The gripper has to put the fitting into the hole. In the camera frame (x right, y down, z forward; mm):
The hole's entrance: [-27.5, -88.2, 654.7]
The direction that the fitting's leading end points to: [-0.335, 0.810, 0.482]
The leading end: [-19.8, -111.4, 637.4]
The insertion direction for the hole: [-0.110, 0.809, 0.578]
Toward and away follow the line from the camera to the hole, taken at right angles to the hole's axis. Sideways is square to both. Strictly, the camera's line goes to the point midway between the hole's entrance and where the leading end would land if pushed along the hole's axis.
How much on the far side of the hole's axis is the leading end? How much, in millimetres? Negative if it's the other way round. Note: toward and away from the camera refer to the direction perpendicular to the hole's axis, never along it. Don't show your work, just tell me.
-0.6
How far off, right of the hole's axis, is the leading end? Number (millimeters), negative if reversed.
4.5
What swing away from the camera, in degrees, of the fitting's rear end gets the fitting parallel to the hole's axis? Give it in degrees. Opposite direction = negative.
-5
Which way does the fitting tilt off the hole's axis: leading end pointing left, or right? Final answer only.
left
